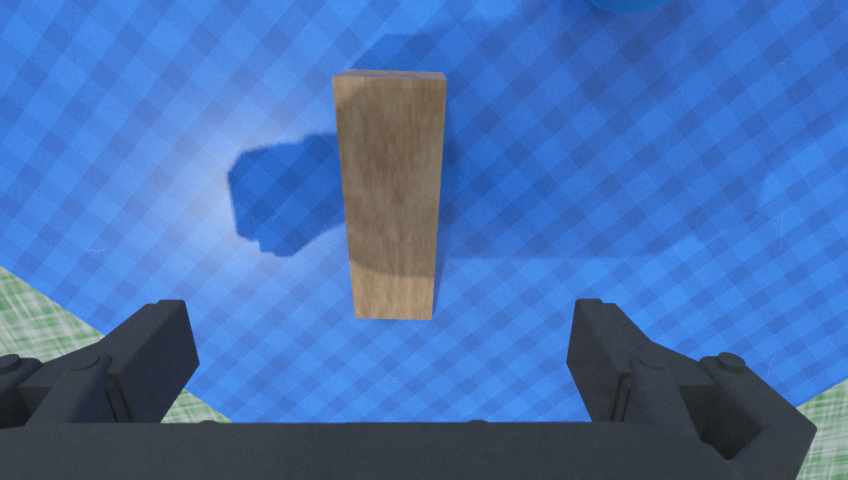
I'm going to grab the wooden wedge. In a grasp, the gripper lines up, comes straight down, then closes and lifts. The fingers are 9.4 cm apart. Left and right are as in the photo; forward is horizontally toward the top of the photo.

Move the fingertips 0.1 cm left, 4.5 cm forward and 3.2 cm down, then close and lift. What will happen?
It's held firmly, and lifts cleanly.

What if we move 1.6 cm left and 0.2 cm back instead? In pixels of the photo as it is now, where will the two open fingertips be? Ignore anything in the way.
[132, 338] and [507, 337]

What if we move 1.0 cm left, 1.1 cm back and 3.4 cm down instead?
[216, 299] and [506, 299]

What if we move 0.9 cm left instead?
[155, 332] and [532, 332]
